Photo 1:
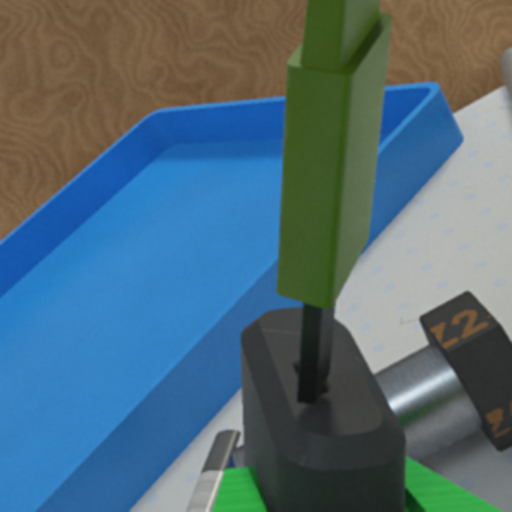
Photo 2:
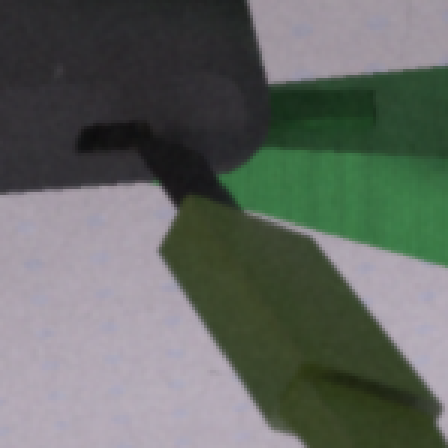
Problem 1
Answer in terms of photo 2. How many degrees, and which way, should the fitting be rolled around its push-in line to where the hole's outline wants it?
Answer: 32° counterclockwise.

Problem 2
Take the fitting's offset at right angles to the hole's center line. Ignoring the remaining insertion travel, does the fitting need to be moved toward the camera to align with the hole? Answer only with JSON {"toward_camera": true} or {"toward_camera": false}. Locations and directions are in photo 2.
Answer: {"toward_camera": true}

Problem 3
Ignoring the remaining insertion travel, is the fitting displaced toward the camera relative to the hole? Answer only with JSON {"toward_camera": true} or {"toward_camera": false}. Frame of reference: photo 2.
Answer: {"toward_camera": false}

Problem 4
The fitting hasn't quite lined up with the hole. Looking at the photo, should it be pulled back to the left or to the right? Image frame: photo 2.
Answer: It should be pulled back to the left.

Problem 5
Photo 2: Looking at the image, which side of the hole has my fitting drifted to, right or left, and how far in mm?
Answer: Right, 4.3 mm

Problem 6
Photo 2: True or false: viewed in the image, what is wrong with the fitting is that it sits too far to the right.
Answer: True

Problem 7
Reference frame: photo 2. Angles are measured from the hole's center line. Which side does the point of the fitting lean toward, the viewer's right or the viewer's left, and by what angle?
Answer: The viewer's left, 14°

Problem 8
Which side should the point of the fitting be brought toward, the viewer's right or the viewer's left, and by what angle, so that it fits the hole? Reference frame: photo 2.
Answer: The viewer's right, 14°

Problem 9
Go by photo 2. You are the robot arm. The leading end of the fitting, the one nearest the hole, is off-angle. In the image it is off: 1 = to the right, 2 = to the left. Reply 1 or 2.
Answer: 2
